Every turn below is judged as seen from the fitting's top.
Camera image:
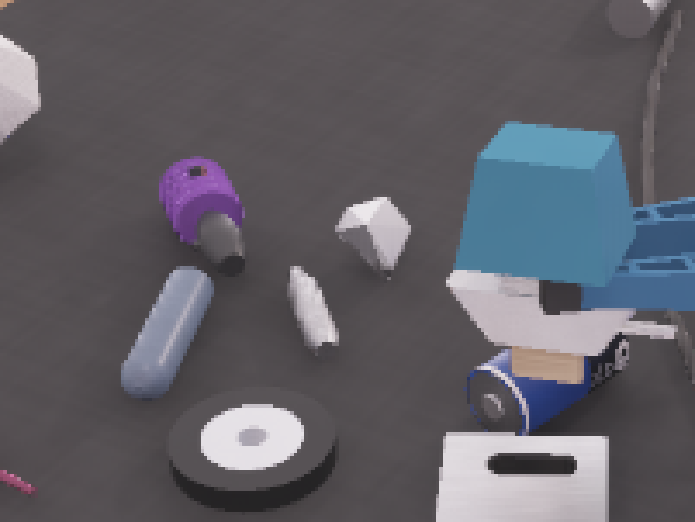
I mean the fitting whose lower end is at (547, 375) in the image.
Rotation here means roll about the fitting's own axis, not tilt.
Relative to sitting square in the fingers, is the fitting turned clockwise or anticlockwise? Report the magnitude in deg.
28° clockwise
